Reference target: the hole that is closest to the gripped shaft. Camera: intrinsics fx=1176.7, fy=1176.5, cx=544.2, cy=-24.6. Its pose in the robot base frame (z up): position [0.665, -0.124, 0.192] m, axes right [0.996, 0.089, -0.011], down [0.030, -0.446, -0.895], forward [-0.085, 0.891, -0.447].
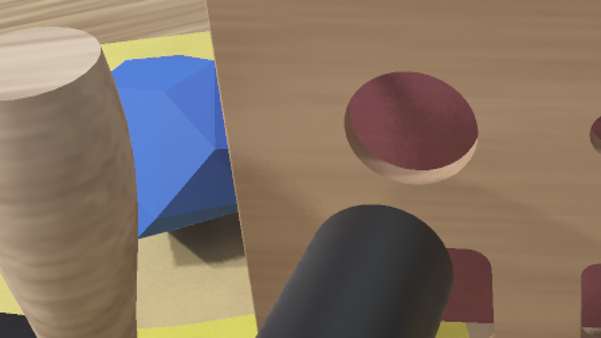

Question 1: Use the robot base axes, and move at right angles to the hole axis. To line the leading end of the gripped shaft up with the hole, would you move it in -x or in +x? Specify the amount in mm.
-x, 3.2 mm
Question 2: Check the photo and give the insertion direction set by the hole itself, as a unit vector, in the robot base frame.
[-0.02, 1.00, 0.00]
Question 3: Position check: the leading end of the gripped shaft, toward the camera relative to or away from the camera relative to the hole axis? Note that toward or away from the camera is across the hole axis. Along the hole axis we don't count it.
toward
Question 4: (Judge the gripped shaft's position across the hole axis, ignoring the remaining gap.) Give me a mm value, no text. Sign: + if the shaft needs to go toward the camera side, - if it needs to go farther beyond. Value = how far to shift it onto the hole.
-5.1
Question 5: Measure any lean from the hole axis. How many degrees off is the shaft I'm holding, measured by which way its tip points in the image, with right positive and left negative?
5°
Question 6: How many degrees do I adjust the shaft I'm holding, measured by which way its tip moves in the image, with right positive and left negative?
-5°
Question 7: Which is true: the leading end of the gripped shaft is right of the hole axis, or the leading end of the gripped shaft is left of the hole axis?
right
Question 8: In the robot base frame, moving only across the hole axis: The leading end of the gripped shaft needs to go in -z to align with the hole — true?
yes
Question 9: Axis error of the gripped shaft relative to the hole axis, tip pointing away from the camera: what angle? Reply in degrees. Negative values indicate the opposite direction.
6
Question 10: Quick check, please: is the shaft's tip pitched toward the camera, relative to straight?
No
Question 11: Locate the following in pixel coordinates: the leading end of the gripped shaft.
(380, 269)
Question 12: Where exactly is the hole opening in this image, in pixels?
(411, 129)
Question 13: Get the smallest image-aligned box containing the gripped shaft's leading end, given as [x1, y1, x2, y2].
[308, 204, 453, 331]
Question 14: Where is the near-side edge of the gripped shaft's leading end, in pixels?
(399, 209)
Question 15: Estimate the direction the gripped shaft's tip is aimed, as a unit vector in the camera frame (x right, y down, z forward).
[0.13, -0.33, 0.93]
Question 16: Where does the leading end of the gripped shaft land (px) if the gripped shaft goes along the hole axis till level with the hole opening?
(426, 109)
